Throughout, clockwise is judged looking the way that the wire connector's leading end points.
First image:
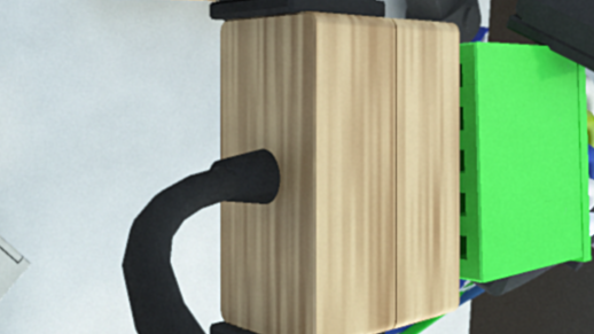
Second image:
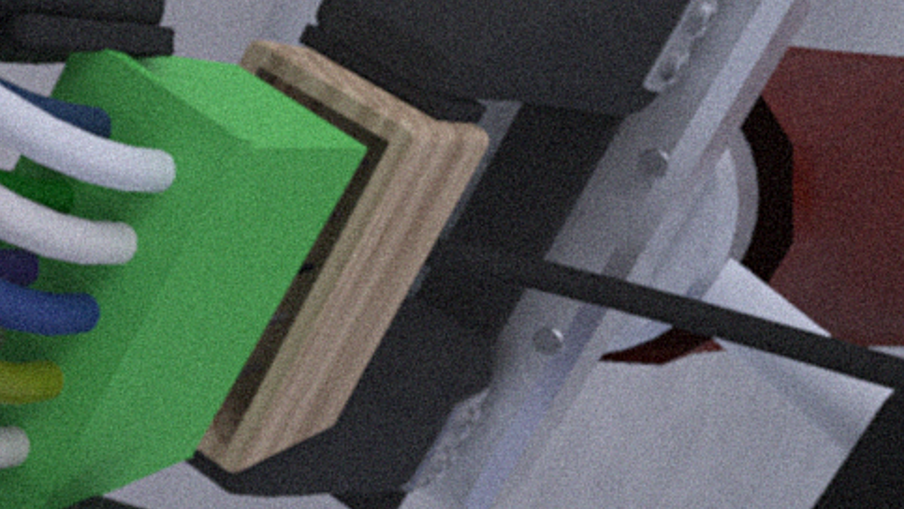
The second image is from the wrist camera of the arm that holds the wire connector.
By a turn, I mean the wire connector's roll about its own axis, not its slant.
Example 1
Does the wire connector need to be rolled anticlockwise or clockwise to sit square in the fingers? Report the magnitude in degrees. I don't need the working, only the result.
anticlockwise, 31°
